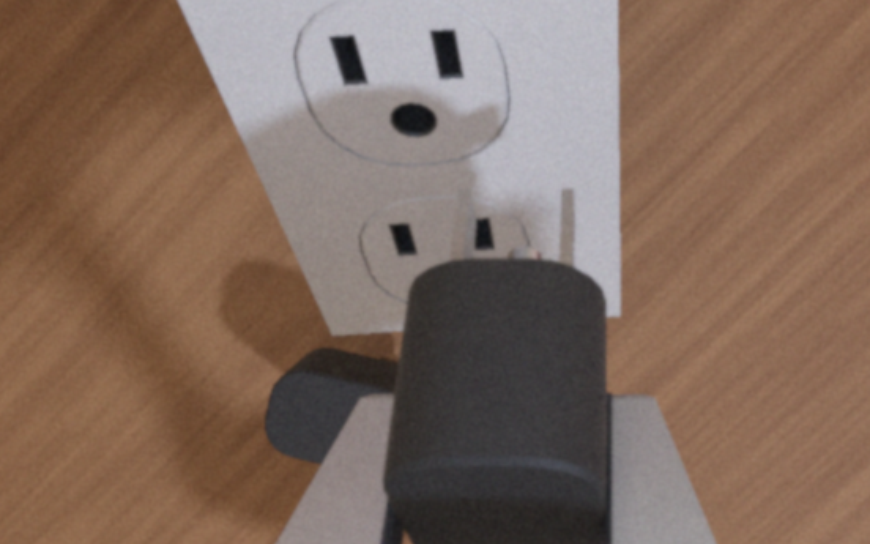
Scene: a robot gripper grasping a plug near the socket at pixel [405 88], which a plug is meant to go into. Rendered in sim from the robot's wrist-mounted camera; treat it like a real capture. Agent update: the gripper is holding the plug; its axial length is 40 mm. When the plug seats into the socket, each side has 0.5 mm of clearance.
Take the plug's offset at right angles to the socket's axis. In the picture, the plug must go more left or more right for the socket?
More left

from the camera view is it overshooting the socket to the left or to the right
to the right

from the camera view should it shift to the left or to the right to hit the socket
to the left

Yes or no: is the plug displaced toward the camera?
No

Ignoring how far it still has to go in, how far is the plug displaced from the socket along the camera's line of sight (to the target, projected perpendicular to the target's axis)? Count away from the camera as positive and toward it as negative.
+5.4 mm

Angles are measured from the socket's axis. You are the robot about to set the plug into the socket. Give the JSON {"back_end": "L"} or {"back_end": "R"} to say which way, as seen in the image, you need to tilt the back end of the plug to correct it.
{"back_end": "R"}

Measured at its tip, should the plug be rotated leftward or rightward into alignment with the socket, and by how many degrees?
Leftward, 3.9°

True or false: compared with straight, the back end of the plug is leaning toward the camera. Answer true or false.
false

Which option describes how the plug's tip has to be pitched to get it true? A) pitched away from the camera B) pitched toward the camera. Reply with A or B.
A

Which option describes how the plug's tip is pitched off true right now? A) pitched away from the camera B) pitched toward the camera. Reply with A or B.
B
